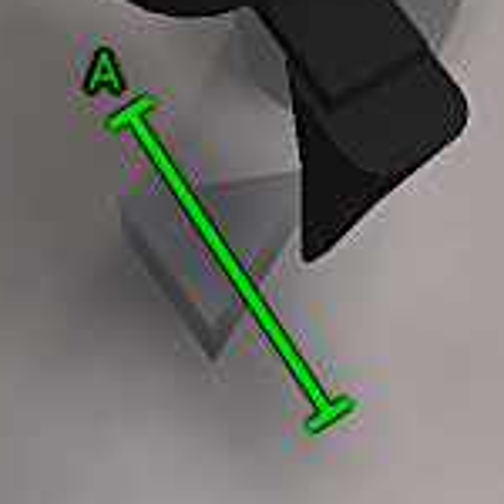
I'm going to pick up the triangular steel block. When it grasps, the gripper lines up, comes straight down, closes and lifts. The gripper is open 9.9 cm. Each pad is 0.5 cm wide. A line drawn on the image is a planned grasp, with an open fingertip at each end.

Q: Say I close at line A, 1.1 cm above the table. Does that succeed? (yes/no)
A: yes
